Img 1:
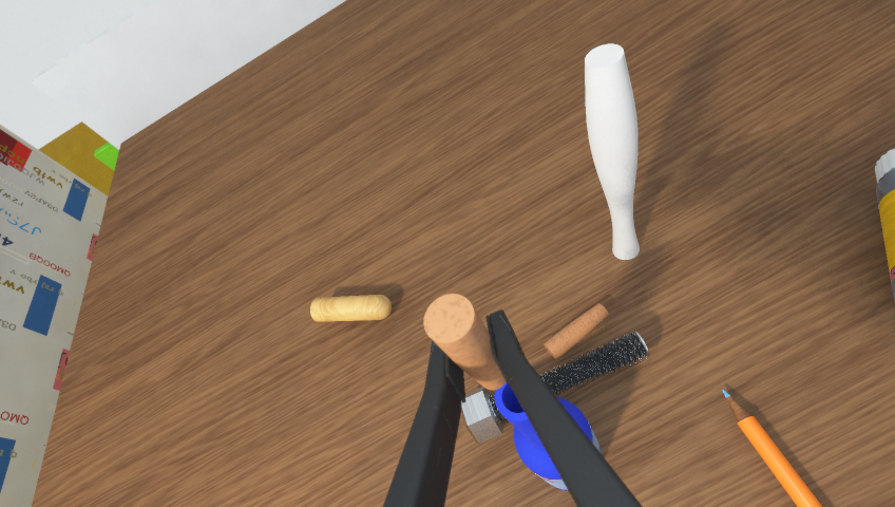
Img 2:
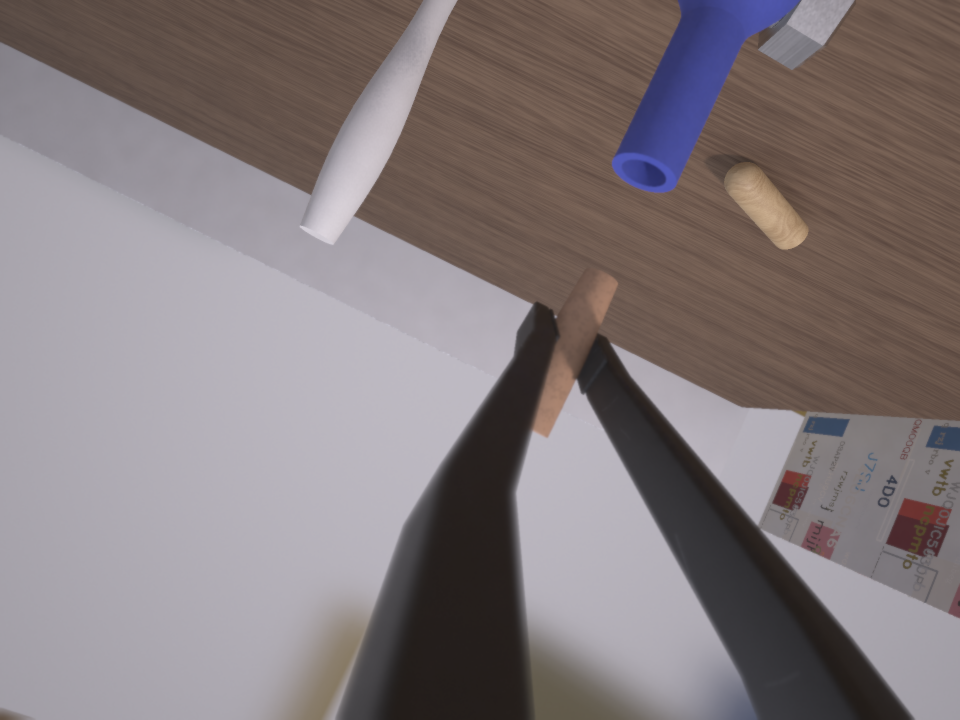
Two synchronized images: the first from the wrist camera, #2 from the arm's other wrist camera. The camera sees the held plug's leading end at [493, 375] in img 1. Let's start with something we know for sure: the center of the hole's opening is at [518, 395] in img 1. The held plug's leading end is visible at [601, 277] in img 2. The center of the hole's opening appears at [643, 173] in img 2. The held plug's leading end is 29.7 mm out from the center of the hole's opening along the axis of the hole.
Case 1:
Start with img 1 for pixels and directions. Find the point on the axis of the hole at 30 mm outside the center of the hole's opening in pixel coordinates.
[493, 366]

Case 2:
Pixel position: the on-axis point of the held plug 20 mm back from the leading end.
[474, 351]

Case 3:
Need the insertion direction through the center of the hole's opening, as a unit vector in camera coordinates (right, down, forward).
[0.37, 0.54, 0.76]

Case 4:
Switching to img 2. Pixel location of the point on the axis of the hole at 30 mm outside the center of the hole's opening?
[593, 277]

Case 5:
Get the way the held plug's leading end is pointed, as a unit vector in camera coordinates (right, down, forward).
[0.47, -0.88, 0.11]

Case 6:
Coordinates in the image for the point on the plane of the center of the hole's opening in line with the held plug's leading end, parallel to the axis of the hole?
[651, 172]

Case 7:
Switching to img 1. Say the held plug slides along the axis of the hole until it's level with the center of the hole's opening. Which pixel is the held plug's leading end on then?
[517, 403]

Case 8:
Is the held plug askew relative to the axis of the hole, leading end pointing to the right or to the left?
left

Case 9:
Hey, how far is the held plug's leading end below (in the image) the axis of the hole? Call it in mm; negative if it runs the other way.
3

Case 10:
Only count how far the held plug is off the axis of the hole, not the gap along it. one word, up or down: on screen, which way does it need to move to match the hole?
up
